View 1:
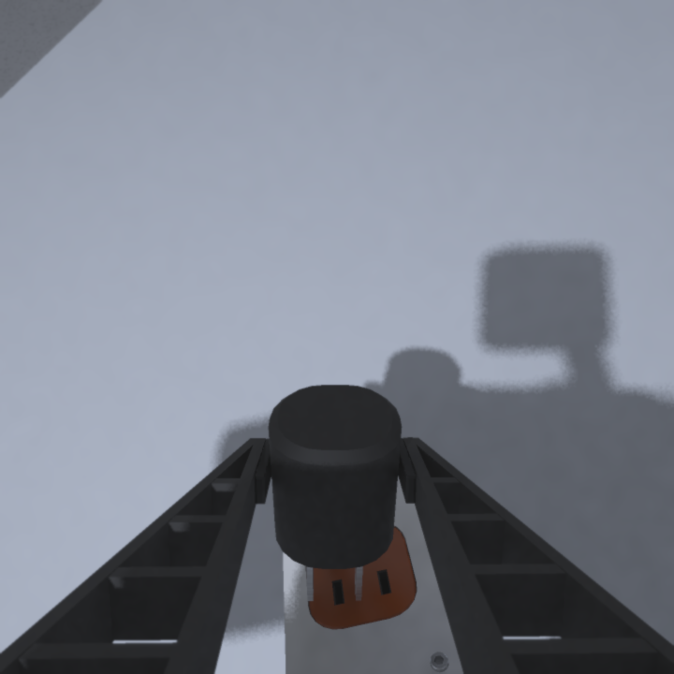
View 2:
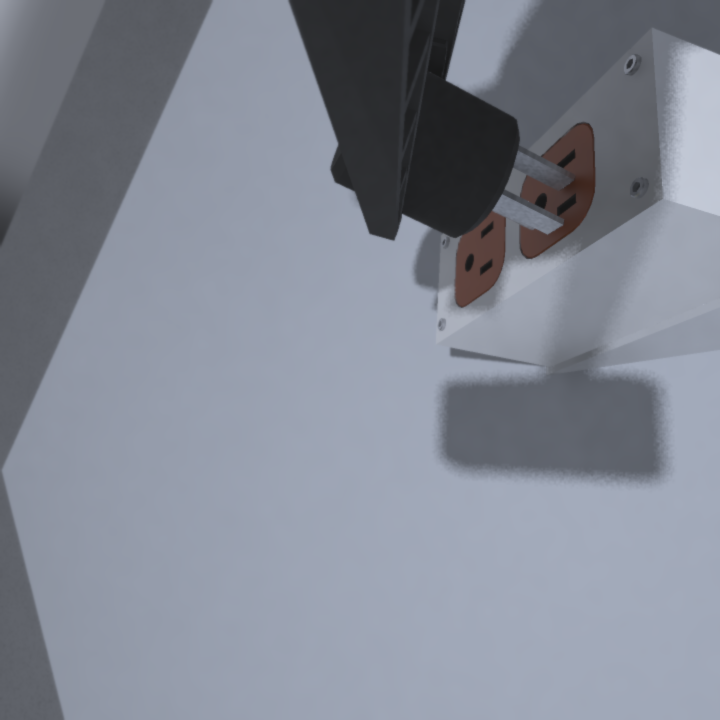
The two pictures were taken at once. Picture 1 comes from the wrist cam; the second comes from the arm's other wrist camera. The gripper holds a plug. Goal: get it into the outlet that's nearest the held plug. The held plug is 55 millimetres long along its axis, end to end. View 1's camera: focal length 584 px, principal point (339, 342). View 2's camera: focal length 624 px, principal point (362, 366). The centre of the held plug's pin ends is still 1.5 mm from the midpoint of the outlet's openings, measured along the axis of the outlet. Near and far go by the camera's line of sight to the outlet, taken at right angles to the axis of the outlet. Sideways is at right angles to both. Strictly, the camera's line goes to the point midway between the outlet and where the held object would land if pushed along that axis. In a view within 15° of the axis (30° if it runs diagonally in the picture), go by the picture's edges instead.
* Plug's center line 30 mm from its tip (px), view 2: (447, 161)
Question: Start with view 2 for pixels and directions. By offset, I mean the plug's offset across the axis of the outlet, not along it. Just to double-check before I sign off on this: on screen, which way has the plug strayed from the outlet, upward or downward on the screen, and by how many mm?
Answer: Downward, 5.0 mm
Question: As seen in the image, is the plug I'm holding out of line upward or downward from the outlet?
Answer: downward
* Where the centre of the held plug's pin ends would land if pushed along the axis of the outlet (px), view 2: (555, 215)
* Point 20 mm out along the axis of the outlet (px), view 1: (344, 521)
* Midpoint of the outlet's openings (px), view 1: (358, 571)
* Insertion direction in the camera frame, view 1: [0.20, 0.84, 0.51]
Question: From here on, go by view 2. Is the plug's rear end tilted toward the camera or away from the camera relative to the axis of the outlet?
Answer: Away
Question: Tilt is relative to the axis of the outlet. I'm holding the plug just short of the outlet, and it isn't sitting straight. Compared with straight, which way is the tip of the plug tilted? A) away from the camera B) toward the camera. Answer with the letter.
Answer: B
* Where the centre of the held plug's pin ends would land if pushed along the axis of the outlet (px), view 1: (335, 578)
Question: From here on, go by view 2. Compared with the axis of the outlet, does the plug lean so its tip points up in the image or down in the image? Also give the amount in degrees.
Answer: Down, 10°
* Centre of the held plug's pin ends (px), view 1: (334, 574)
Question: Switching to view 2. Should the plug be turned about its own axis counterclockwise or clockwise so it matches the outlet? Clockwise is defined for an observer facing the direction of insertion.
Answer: Counterclockwise
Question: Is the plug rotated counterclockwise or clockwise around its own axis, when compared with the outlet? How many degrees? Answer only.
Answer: Clockwise, 5°
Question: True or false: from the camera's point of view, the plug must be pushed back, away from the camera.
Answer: True
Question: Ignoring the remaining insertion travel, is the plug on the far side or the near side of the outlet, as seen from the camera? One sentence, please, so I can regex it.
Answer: It is on the near side.
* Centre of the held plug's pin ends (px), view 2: (550, 213)
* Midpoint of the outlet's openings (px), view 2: (553, 193)
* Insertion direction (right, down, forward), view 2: [0.94, 0.17, 0.29]
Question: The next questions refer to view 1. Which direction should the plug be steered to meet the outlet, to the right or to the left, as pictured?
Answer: It should be steered to the right.
